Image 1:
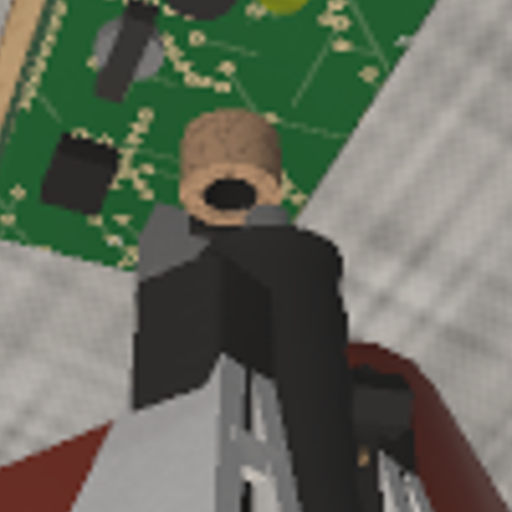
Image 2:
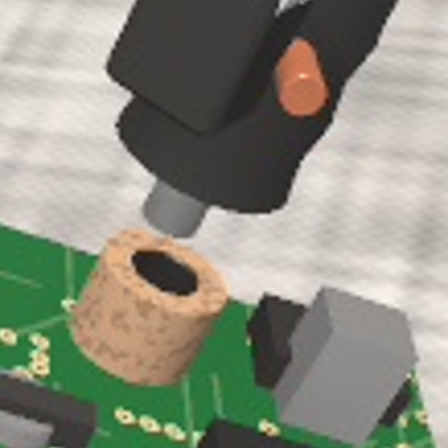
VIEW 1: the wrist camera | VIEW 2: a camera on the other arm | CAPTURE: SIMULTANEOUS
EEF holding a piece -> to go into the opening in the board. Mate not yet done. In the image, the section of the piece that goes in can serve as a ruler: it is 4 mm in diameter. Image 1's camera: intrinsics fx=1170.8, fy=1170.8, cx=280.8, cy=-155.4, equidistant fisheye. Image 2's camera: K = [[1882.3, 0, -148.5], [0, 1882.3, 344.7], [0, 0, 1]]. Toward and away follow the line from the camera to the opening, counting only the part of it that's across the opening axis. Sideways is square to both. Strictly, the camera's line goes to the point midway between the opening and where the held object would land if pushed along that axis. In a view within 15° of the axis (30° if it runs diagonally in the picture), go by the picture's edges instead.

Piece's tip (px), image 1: (266, 217)
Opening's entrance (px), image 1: (230, 195)
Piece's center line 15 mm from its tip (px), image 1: (274, 368)
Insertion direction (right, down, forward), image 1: [-0.02, -0.55, 0.83]
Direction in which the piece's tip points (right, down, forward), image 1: [-0.05, -0.58, 0.82]
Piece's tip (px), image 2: (168, 221)
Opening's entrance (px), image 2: (165, 271)
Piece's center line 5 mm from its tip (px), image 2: (201, 160)
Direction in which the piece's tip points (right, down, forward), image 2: [-0.33, 0.76, 0.56]
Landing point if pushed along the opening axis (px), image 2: (156, 243)
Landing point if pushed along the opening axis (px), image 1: (266, 200)
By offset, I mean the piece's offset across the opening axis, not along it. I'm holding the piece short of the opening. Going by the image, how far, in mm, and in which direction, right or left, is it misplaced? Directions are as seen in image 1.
3 mm, right
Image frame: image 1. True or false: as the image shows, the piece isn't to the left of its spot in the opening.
True
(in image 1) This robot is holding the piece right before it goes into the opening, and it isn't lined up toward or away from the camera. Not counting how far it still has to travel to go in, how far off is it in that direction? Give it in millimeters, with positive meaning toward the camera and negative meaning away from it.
-1 mm
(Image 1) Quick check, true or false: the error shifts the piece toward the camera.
False
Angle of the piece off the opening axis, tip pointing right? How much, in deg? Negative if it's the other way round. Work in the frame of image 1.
-2
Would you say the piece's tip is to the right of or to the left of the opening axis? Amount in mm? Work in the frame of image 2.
Left, 1 mm
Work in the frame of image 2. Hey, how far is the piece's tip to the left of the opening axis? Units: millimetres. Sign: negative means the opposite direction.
+1
